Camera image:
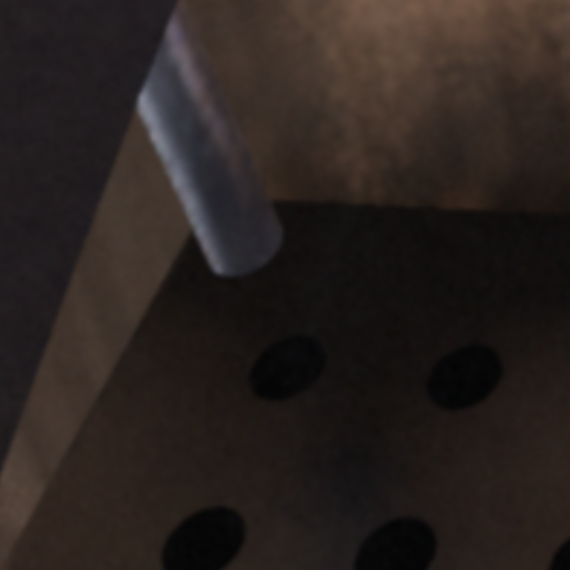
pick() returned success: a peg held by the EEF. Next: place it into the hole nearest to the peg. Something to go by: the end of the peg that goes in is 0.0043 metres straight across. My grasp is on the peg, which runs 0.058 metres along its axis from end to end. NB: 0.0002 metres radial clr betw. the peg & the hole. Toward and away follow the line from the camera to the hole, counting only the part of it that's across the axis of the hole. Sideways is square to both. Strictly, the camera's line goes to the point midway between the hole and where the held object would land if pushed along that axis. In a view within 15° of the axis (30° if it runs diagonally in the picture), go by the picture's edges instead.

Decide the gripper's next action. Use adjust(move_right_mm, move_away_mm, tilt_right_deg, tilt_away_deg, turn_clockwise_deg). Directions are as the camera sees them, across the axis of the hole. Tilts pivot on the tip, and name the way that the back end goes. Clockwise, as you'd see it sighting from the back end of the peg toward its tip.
adjust(-0.2, 0.0, 2, 1, 0)
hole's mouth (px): (287, 367)
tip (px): (245, 244)
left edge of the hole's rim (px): (249, 387)
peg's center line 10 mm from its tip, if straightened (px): (205, 135)
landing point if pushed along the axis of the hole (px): (290, 366)
